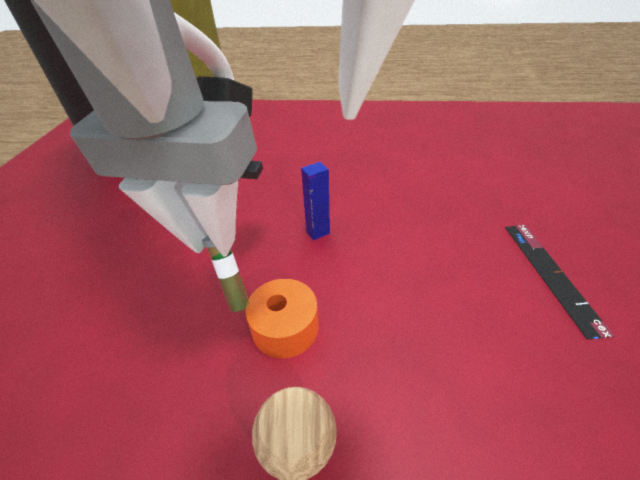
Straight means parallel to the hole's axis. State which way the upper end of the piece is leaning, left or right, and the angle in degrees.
Left, 4 degrees

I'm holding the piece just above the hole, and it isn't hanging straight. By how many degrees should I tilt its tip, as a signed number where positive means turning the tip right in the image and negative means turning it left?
-4°

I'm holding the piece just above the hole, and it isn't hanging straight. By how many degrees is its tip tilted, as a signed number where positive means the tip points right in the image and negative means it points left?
4°

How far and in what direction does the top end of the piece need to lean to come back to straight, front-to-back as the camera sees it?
26° toward the camera

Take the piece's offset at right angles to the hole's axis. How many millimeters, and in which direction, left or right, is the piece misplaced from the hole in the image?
29.2 mm, left

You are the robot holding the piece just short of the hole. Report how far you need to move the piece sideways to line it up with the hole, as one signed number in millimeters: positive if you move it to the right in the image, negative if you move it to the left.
+29.2 mm

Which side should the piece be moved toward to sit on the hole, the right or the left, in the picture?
right
